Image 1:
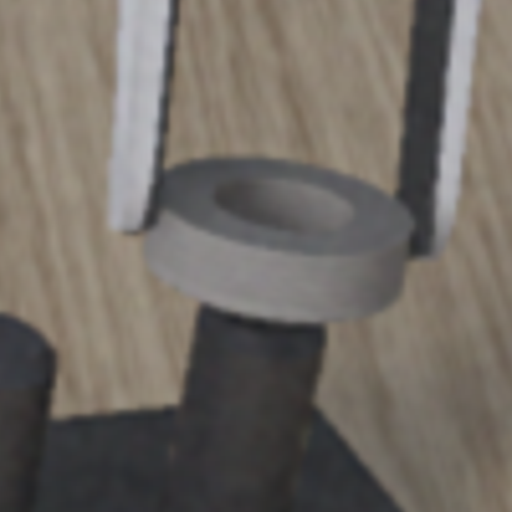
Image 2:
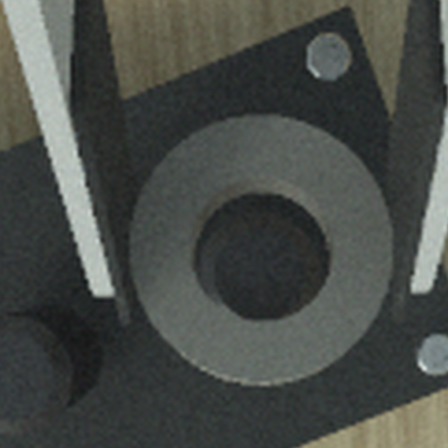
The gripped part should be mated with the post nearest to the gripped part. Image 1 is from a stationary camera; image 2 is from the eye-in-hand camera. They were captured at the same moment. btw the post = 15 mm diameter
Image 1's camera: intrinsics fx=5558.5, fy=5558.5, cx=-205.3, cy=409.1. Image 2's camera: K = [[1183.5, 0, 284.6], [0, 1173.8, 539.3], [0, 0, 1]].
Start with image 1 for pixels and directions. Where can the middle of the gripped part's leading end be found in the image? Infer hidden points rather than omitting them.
[272, 271]

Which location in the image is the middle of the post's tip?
[265, 309]

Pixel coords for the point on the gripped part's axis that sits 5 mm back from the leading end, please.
[279, 230]

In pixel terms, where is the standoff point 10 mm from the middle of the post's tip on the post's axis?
[280, 232]

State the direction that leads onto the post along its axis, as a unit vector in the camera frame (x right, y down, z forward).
[-0.12, 0.84, 0.53]

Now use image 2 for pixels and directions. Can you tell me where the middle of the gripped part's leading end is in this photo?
[261, 260]

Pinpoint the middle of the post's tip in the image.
[259, 275]

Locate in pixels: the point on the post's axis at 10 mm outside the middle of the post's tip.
[259, 277]

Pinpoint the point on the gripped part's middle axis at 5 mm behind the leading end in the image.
[261, 254]

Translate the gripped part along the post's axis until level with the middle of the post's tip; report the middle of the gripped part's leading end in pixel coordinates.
[261, 260]

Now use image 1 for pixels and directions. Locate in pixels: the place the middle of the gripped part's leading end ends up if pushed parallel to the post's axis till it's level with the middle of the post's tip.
[266, 301]

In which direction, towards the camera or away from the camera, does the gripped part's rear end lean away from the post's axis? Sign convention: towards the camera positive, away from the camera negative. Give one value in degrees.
-8

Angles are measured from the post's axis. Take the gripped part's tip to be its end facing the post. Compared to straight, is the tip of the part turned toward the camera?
Yes

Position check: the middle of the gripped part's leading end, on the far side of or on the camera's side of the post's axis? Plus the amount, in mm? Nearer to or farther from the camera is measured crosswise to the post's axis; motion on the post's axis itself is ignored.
Far side, 2 mm

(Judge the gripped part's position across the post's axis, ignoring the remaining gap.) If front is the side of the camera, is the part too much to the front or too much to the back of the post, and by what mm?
Too much to the back, 2 mm.
